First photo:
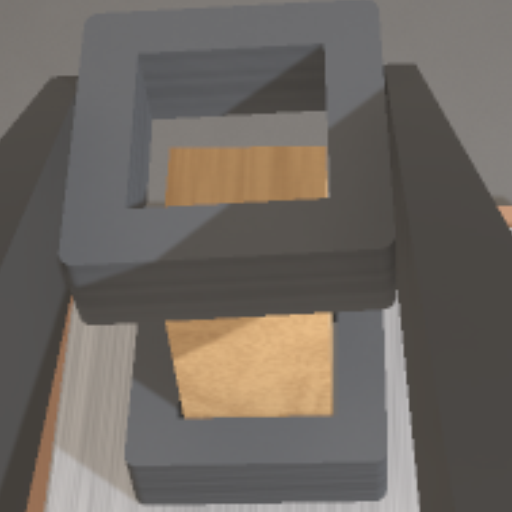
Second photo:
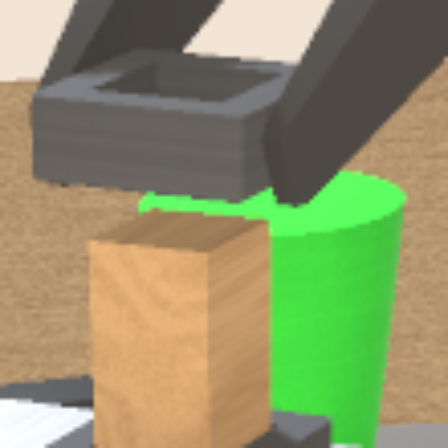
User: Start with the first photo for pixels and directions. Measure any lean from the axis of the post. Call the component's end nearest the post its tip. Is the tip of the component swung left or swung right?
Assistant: It's swung right.
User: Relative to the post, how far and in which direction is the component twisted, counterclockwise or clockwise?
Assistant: It's twisted 2° counterclockwise.
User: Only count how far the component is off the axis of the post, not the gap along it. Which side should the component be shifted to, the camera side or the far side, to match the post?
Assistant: The far side, 2.5 mm.
